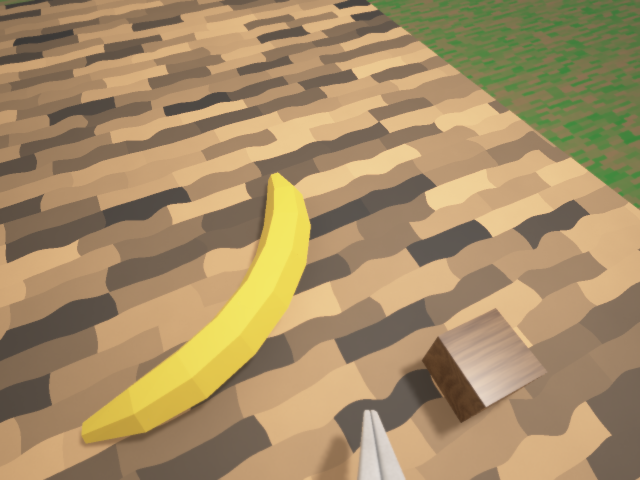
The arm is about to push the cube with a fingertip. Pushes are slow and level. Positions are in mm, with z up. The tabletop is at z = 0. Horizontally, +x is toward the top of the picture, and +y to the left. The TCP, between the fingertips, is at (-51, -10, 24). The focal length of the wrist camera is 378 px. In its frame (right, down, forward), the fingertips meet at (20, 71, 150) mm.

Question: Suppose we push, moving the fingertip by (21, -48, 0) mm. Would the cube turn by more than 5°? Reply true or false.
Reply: false

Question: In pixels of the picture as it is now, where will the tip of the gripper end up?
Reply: (475, 364)

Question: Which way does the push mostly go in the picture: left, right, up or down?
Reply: right

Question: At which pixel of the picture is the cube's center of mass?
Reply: (478, 365)
